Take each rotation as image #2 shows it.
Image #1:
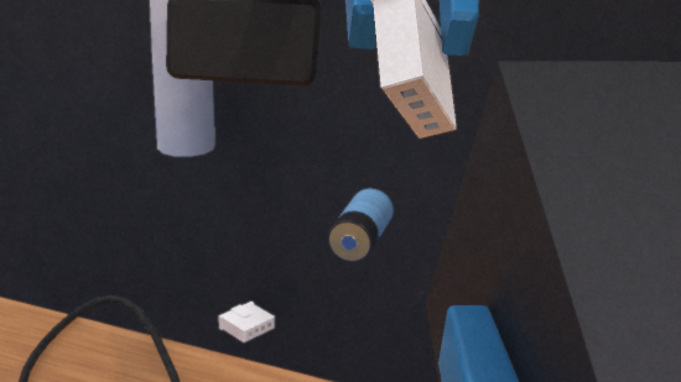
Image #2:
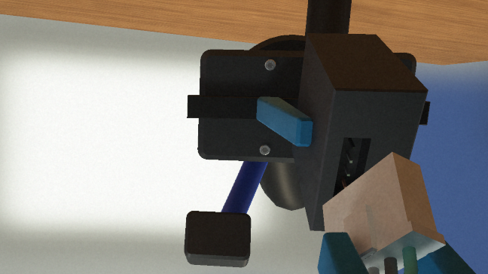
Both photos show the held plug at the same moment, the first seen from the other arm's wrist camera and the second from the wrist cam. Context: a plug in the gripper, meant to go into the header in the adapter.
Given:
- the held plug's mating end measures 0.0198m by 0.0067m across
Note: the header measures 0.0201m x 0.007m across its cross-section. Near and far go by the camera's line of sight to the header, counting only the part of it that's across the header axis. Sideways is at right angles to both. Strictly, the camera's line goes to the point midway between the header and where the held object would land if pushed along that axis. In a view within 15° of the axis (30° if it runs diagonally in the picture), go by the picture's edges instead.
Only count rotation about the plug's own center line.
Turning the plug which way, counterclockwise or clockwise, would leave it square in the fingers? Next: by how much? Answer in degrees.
counterclockwise, 26.2°
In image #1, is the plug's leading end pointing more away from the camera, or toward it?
toward
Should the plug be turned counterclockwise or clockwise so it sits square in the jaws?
counterclockwise
